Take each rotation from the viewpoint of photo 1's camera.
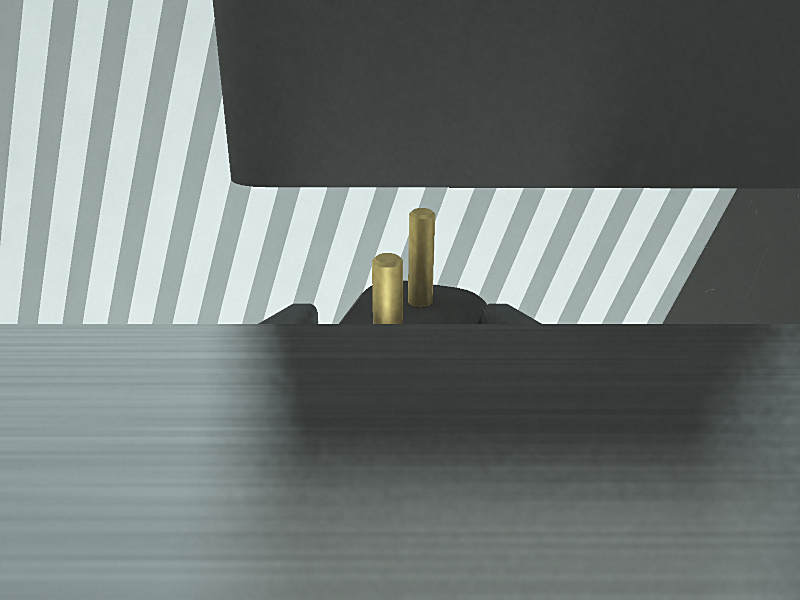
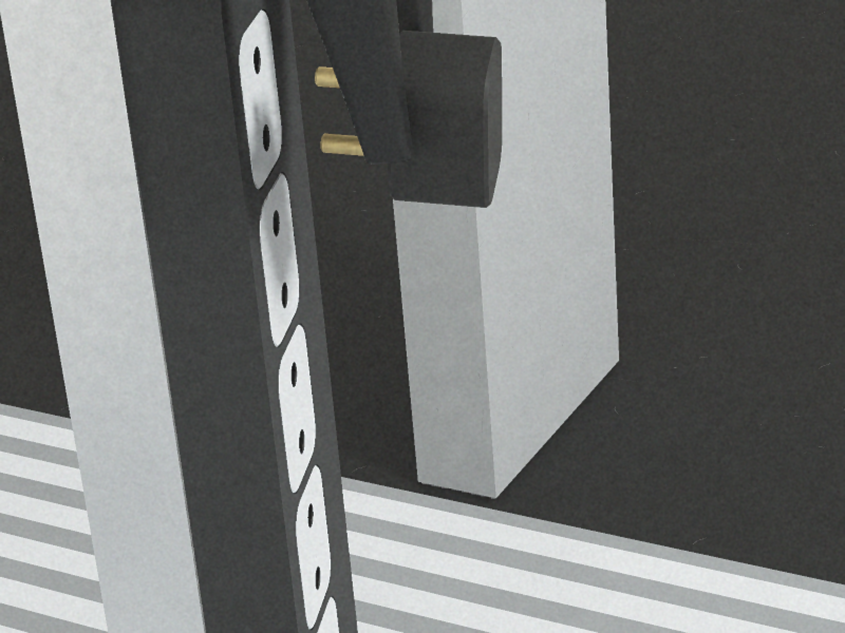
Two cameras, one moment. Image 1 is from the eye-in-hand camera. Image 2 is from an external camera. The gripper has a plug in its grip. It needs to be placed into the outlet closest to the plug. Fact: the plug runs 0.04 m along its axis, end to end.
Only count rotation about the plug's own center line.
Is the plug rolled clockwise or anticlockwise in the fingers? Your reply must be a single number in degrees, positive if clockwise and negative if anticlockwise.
17

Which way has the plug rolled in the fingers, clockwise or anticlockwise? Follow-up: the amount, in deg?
Clockwise, 17°
